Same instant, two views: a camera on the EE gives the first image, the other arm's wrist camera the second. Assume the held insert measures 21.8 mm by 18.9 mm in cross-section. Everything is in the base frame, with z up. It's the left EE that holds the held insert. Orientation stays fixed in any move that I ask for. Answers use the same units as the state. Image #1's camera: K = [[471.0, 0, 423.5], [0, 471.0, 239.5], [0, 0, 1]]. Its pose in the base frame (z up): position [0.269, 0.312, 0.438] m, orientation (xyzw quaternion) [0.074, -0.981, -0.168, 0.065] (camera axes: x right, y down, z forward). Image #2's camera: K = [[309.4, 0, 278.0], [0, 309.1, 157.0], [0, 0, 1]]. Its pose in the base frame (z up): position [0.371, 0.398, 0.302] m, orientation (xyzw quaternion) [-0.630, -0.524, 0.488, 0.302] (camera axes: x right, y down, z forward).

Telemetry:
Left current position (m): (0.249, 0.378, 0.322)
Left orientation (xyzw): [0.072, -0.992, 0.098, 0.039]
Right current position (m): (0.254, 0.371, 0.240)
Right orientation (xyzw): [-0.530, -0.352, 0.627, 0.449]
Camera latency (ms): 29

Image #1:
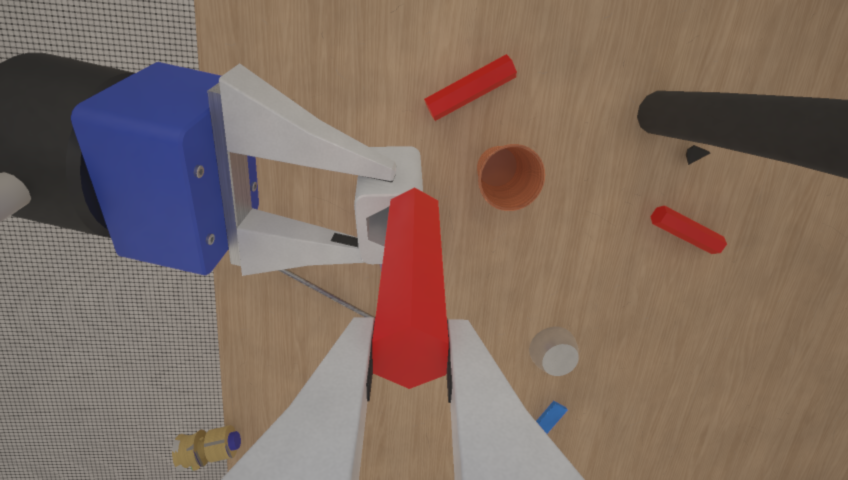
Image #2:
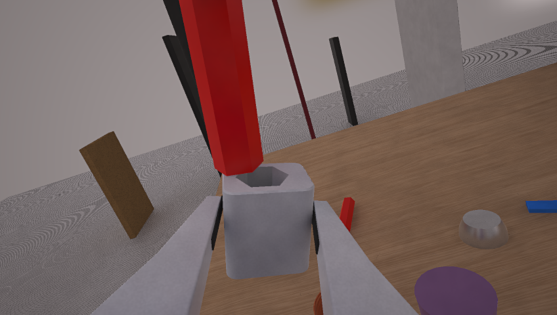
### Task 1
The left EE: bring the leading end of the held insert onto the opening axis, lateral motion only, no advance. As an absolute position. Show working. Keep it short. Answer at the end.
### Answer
Now at (0.249, 0.378, 0.322)
Move by (0.008, 0.010, -0.003)
x: 0.249 + 0.008 = 0.257
y: 0.378 + 0.010 = 0.388
z: 0.322 - 0.003 = 0.319
Answer: (0.257, 0.388, 0.319)
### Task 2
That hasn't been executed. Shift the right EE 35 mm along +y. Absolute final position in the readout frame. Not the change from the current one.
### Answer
(0.254, 0.406, 0.240)
